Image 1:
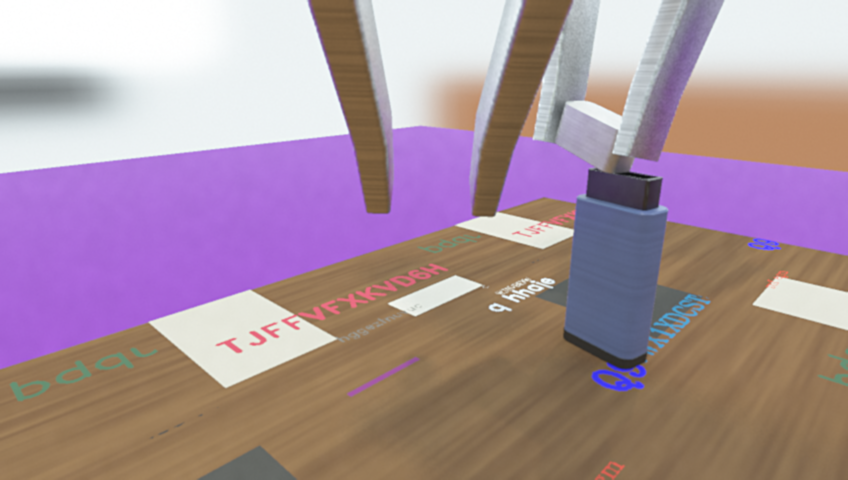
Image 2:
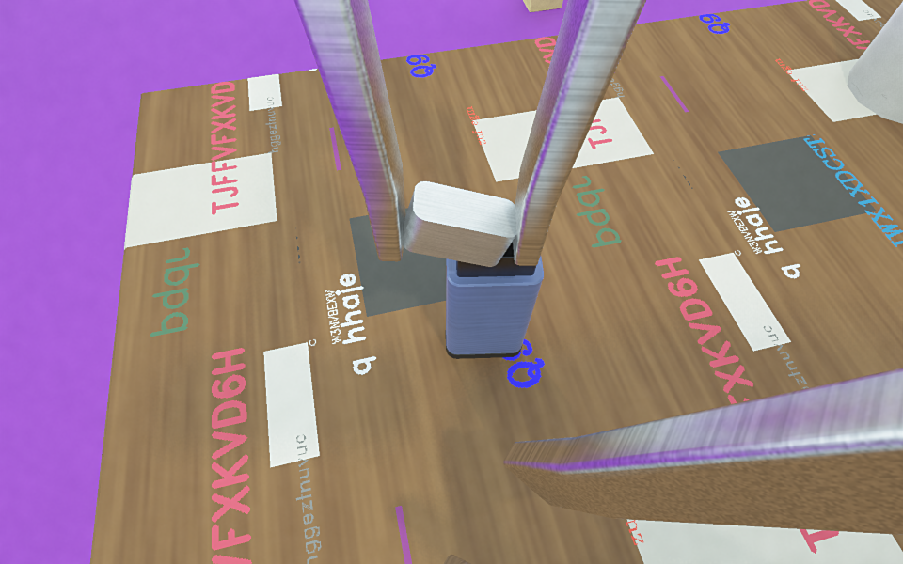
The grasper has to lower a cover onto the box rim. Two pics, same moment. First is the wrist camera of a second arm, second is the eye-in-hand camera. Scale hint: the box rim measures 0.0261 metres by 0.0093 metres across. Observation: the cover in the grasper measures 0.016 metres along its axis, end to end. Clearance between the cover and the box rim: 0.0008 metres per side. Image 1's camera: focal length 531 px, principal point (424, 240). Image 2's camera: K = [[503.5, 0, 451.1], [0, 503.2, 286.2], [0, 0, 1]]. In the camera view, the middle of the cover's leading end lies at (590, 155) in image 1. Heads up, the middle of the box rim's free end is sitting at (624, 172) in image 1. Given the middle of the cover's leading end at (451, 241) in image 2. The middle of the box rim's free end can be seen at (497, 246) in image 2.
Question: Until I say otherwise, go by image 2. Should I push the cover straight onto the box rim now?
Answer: No. Tilt the cover's rear end 16° left, pivoting on its bottom. Roll it 4° counterclockwise, as seen from its rear end. Shift the cover 14.6 mm right and 2.7 mm away from the camera. Then slide it straight on.
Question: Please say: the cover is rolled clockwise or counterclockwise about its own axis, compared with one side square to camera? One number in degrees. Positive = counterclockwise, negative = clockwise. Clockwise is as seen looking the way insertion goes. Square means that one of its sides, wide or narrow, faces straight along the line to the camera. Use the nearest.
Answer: 19
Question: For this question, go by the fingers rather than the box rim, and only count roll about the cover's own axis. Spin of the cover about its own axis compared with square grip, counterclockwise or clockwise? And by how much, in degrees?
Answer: 0°
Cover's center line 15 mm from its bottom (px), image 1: (603, 117)
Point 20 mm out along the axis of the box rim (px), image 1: (631, 116)
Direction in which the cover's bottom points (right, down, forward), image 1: [-0.15, 0.84, 0.52]
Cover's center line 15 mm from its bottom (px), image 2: (466, 211)
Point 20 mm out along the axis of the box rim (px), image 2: (504, 205)
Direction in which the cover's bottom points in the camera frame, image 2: [-0.28, 0.50, 0.82]
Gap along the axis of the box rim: 4.3 mm
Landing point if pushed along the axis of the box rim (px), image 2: (451, 249)
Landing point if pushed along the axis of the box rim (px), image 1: (589, 166)
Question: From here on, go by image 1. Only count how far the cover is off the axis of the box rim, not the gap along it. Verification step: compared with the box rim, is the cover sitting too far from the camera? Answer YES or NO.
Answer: YES
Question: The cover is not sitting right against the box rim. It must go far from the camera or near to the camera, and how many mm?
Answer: Near to the camera, by 8.2 mm.
